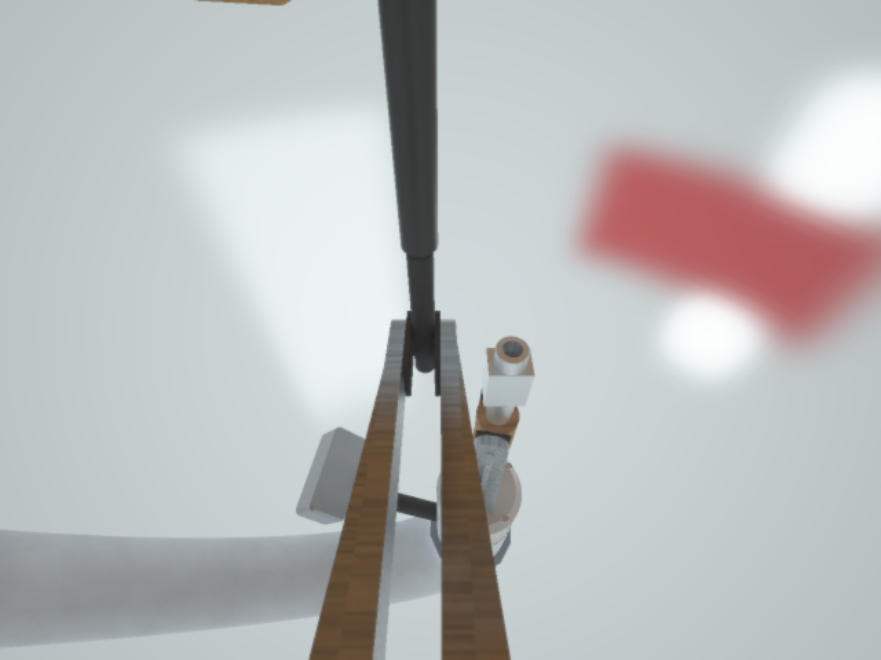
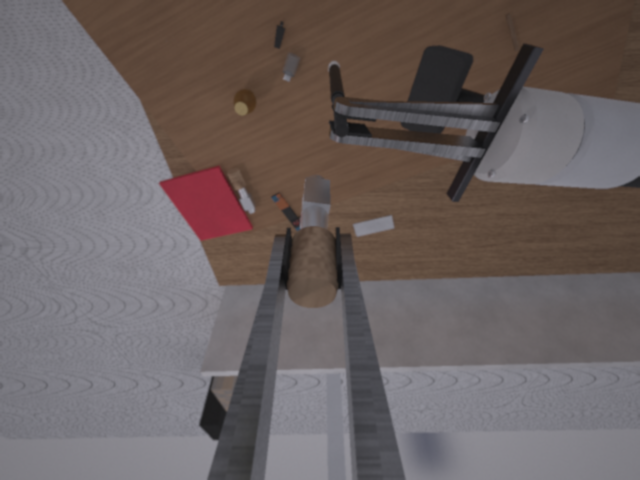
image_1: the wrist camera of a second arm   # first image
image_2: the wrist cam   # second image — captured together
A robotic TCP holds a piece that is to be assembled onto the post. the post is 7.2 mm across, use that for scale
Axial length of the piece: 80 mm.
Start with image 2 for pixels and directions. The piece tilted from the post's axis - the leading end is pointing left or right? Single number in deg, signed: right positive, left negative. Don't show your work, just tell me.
0
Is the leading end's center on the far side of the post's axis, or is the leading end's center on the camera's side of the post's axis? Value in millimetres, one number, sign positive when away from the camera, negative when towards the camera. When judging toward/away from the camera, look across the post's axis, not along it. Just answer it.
29.6
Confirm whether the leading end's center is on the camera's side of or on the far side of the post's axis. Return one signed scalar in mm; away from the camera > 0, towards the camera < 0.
29.6
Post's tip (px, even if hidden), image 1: x=425, y=367
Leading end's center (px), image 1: x=512, y=349
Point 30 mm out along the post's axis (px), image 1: x=427, y=408
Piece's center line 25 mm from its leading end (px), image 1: x=504, y=384
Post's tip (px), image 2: x=341, y=131
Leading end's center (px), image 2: x=315, y=184
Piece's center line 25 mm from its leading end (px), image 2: x=314, y=209
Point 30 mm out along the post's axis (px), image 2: x=345, y=158
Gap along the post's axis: 1.7 mm
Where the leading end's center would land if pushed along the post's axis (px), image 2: x=315, y=182
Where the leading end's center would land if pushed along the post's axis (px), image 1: x=513, y=346
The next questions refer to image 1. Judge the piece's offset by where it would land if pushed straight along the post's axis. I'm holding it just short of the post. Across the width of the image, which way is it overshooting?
To the right.
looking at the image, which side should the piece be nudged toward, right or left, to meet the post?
left
